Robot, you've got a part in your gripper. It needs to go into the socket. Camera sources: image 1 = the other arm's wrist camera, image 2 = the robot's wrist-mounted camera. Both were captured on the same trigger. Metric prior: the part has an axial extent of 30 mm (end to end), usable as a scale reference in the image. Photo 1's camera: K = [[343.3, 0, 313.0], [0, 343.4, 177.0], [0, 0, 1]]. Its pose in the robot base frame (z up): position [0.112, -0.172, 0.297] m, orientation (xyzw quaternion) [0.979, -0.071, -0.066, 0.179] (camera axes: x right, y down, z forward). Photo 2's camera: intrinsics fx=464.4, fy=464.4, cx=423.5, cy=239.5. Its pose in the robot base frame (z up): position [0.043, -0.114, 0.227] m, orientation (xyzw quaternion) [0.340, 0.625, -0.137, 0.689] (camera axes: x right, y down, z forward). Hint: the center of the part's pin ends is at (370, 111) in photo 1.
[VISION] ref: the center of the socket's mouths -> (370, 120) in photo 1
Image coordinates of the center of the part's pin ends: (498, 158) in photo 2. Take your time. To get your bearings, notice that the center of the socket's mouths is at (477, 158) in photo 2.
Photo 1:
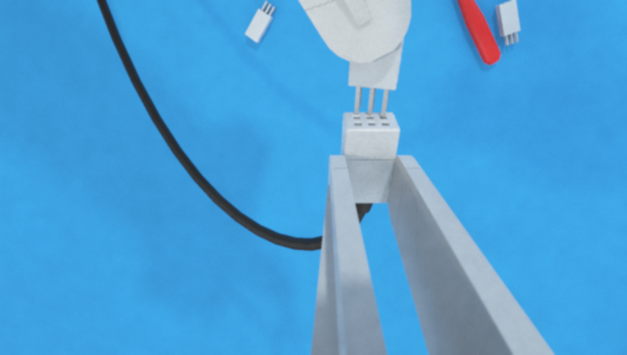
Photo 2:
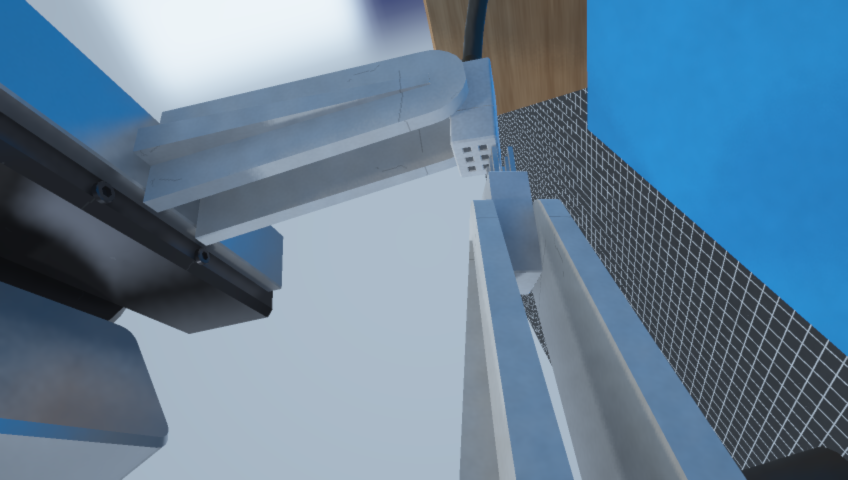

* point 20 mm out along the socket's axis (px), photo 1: (379, 39)
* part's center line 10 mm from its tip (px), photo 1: (374, 74)
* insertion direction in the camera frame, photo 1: [0.00, 0.80, 0.60]
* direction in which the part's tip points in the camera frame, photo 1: [0.00, 0.82, 0.57]
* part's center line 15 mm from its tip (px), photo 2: (506, 215)
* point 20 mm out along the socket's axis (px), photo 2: (482, 237)
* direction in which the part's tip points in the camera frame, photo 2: [-0.03, -0.88, 0.47]
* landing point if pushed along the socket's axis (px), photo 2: (498, 157)
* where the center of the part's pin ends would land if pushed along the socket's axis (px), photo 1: (370, 112)
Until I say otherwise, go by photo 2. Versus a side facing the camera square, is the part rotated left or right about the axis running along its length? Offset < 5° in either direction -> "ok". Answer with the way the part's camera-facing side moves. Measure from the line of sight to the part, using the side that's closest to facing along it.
right
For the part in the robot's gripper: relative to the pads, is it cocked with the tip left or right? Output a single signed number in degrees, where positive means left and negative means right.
2
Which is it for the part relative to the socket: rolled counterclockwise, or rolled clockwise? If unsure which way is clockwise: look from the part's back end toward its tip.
clockwise
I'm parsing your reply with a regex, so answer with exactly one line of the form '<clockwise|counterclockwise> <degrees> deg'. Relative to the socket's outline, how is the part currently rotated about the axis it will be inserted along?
clockwise 16 deg
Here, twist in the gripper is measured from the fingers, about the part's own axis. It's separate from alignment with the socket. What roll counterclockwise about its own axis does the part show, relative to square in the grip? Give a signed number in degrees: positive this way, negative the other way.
-4
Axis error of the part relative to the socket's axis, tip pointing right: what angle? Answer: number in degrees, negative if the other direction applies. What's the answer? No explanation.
-2
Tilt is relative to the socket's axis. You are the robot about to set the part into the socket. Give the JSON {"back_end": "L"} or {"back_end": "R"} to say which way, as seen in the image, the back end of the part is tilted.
{"back_end": "R"}
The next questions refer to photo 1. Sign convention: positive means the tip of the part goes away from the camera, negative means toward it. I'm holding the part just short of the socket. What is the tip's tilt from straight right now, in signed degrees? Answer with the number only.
-2
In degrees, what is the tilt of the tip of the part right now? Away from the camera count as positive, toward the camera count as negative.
-2°
